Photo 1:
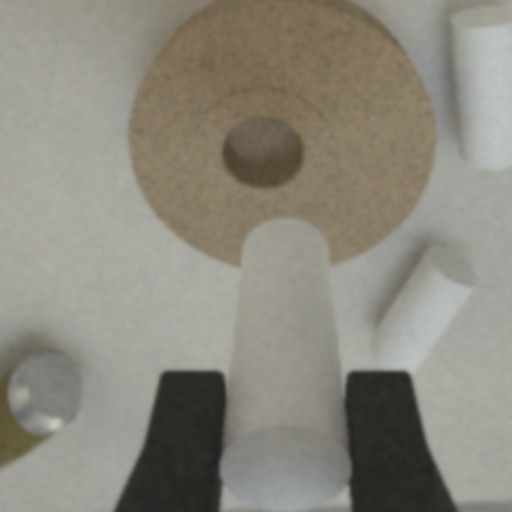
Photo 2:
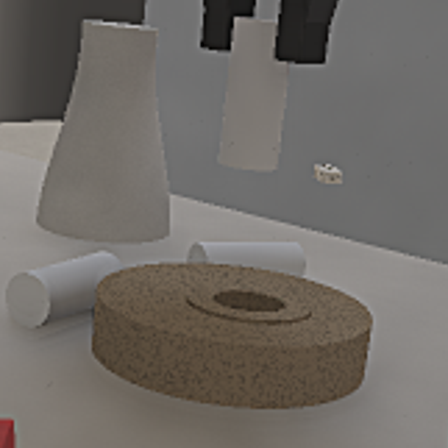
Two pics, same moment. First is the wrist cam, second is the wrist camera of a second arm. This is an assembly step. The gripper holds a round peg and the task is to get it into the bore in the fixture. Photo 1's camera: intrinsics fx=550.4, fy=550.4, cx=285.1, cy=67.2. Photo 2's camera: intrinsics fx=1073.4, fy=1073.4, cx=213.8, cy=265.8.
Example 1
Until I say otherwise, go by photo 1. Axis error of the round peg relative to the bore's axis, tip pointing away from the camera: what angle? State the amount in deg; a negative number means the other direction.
0
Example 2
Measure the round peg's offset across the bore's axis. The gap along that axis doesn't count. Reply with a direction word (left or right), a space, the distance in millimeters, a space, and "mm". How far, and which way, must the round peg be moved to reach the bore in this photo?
left 5 mm
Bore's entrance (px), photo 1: [263, 154]
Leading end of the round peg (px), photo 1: [285, 253]
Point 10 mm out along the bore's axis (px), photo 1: [261, 177]
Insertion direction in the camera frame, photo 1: [0.00, -0.37, 0.93]
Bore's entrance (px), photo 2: [249, 300]
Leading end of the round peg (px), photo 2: [247, 165]
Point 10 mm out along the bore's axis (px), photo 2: [253, 264]
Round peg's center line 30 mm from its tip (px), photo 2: [261, 50]
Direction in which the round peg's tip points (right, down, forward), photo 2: [-0.11, 0.96, 0.25]
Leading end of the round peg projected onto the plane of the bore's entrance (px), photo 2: [232, 295]
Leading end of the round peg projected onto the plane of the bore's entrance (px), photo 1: [285, 152]
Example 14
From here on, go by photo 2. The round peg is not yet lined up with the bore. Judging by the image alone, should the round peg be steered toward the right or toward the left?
Toward the right
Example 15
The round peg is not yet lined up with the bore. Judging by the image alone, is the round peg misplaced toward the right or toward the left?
Toward the left
